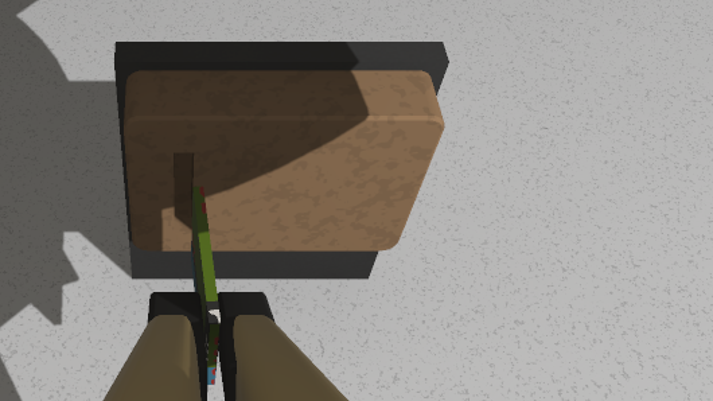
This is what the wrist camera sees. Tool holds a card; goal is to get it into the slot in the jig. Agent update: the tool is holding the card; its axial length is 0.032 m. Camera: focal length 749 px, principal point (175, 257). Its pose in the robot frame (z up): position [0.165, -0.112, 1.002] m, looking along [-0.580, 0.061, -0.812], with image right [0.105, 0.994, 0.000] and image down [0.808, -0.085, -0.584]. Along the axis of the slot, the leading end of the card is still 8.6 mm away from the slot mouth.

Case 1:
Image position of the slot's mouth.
(183, 194)

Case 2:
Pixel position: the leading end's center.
(196, 223)

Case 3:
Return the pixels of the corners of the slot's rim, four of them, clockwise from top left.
(173, 152), (194, 152), (191, 230), (174, 230)

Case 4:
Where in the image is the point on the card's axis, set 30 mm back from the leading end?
(211, 347)

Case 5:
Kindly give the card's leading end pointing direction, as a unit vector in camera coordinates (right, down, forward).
[-0.07, -0.81, 0.59]

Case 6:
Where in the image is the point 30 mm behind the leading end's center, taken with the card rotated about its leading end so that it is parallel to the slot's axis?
(199, 348)

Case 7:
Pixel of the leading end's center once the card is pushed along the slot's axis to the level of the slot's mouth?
(196, 192)

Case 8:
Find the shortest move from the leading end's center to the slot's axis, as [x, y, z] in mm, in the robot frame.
[-0.3, -2.7, -0.5]

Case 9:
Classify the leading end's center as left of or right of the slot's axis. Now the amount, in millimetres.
right, 3 mm

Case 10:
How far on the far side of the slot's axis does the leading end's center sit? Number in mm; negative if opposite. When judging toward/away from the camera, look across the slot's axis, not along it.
0

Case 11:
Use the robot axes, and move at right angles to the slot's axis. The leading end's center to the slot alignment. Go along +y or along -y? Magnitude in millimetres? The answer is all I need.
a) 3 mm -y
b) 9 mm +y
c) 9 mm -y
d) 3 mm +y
a

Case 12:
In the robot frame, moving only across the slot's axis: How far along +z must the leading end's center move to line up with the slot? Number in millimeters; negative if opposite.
-1

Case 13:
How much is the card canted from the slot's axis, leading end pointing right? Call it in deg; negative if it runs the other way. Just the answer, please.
-4.3
